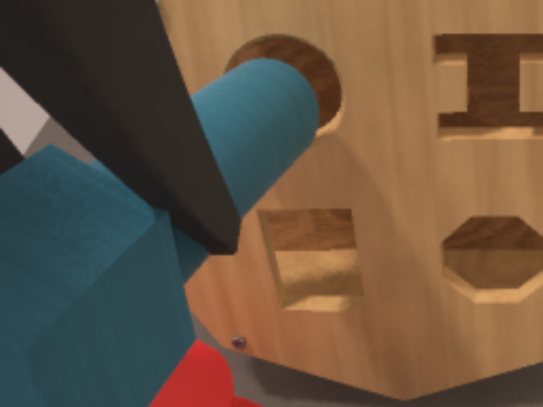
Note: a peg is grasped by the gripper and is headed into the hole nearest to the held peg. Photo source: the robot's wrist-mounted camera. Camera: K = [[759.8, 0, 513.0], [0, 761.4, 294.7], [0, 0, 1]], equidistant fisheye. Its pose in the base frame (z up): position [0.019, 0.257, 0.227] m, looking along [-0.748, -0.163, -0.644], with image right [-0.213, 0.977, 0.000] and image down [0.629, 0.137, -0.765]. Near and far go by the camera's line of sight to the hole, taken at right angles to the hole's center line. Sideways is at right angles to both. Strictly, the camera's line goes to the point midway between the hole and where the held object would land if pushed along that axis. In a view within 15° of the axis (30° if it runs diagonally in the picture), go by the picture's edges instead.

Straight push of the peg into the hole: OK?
No. Tilt the peg's tail end 10° to the right and 5° away from the viewer, pivoting on its leading end. Shift the peg 2.9 mm toward the viewer. Then slide it straight in.
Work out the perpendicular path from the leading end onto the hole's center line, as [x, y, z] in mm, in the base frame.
[-0.5, 2.3, 1.8]
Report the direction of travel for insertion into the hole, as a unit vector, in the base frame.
[-0.98, -0.21, 0.00]
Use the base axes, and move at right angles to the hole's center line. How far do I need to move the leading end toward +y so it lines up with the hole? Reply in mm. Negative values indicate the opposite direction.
2.3
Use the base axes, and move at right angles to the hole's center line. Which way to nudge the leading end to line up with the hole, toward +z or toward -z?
+z
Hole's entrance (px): [282, 94]
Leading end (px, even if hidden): [270, 110]
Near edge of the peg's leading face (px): [293, 72]
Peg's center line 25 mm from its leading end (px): [232, 140]
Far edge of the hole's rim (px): [257, 137]
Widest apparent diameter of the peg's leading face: 93 px
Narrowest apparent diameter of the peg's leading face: 84 px
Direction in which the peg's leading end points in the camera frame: [0.08, -0.50, 0.86]
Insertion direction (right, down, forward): [0.00, -0.64, 0.77]
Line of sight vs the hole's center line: 30°
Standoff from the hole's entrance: 5.7 mm
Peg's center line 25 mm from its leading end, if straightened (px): [242, 156]
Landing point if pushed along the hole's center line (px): [275, 100]
